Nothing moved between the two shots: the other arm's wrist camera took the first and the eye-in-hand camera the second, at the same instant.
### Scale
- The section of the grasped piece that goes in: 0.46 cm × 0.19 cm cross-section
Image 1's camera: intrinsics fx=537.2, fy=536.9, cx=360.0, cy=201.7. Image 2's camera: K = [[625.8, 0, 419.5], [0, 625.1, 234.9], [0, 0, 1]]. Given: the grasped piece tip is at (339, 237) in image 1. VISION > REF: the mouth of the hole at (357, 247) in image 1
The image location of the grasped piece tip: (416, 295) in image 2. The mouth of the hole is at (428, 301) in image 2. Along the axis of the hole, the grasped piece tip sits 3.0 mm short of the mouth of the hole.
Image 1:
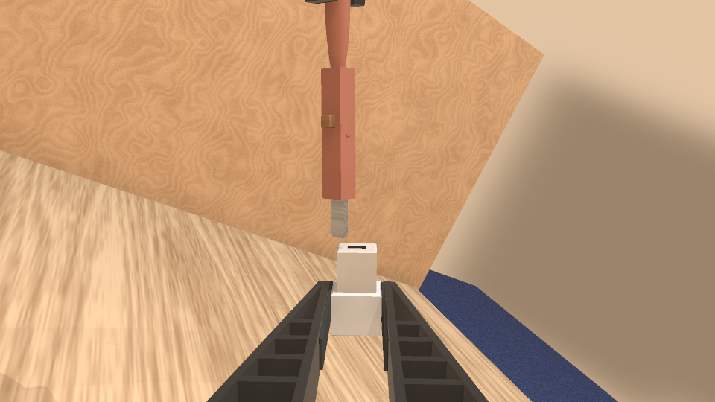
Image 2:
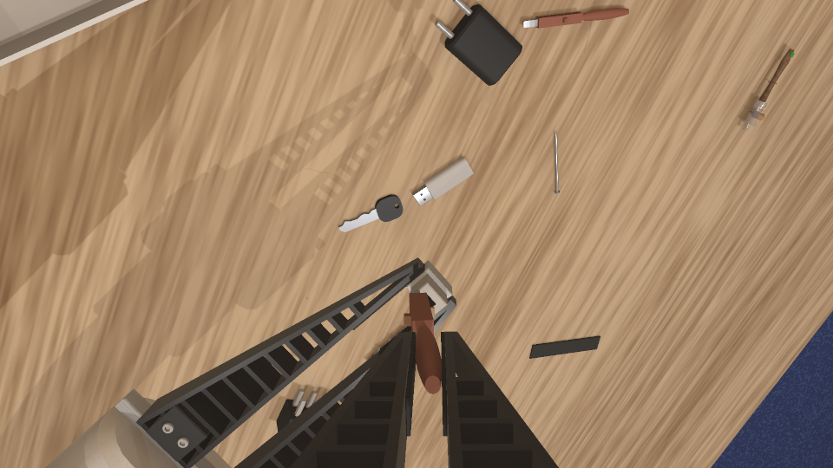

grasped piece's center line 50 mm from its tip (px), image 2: (424, 338)
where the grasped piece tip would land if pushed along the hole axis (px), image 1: (339, 248)
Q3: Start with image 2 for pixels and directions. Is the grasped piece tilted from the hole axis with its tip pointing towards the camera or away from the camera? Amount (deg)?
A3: away, 4.9 deg
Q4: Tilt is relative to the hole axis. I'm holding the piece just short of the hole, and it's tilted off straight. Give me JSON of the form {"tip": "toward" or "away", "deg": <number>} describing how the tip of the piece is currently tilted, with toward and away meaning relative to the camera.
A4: {"tip": "away", "deg": 4.9}
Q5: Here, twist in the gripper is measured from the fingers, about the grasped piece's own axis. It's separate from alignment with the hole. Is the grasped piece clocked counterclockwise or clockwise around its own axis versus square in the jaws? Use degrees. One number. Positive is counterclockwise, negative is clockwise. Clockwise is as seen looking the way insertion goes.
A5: 0.2
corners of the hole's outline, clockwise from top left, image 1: (347, 245), (366, 245), (366, 248), (347, 248)
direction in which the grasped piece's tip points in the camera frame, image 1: [0.00, 0.99, 0.11]
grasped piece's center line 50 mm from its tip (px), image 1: (337, 48)
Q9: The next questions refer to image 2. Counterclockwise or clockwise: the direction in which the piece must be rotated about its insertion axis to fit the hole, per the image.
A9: counterclockwise
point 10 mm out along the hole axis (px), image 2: (428, 310)
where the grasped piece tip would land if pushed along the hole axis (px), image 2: (417, 293)
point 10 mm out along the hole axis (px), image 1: (357, 211)
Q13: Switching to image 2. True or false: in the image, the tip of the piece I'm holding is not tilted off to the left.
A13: False
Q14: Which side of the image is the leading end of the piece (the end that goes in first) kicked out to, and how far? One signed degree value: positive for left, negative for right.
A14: 3.7°
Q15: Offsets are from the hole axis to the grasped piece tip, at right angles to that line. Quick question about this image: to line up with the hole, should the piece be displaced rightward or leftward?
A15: It should be displaced rightward.
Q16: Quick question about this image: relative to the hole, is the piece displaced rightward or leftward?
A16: It's displaced leftward.
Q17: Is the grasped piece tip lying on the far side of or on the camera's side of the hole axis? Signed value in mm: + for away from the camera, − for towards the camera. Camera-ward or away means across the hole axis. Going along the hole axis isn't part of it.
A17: -2.6
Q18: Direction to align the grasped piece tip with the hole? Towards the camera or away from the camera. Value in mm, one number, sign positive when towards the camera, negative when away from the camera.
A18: -2.6
